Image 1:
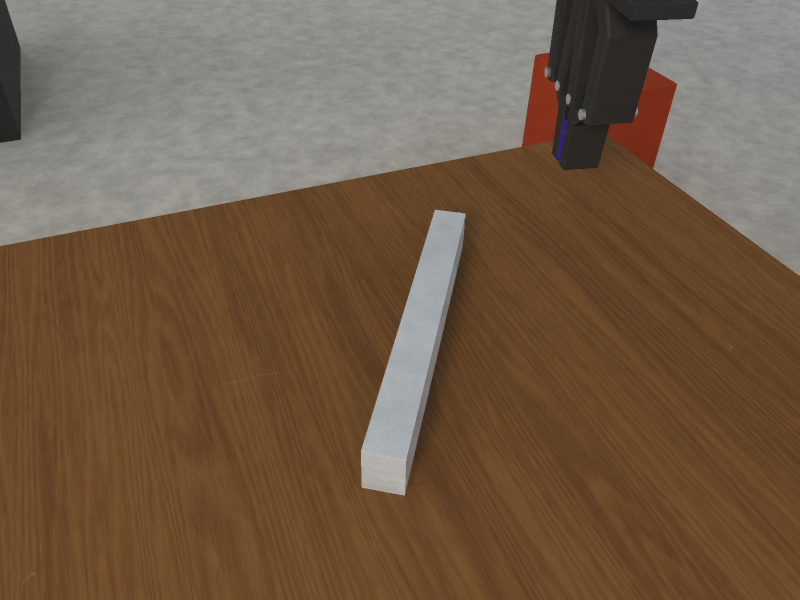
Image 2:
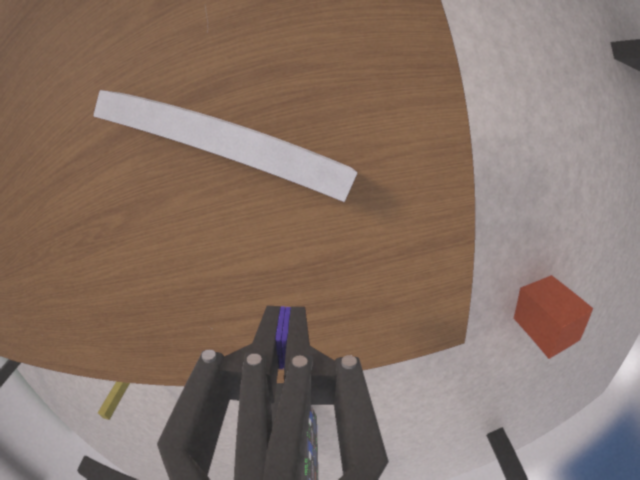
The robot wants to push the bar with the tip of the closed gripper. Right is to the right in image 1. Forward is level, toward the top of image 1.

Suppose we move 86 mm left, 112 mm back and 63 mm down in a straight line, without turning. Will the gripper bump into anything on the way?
Yes
